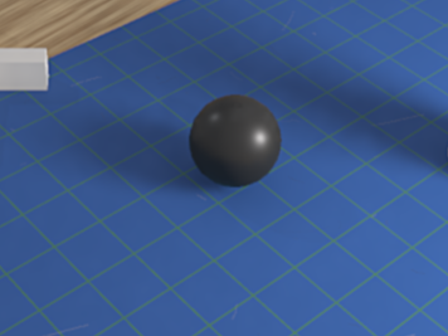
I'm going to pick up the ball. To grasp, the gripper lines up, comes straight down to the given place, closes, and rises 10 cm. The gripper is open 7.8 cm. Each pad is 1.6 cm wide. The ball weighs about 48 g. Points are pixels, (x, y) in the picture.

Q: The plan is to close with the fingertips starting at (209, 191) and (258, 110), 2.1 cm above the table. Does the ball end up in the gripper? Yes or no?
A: Yes
